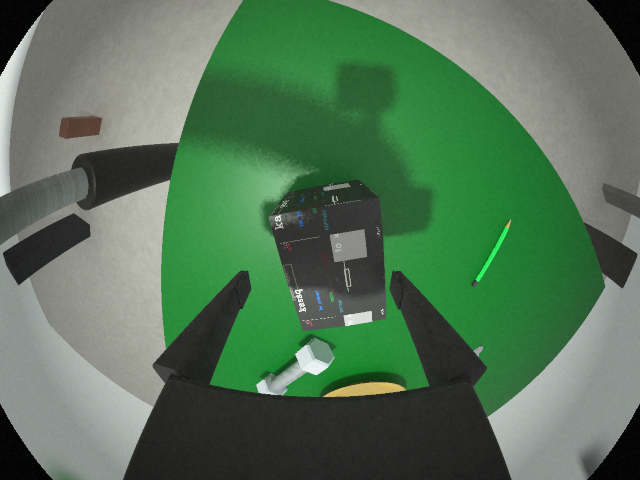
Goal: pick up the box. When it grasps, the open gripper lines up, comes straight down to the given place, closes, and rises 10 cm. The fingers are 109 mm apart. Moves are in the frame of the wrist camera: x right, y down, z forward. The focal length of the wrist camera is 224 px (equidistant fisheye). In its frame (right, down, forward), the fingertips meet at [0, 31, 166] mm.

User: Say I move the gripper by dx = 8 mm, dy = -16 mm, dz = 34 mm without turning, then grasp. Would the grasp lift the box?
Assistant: Yes
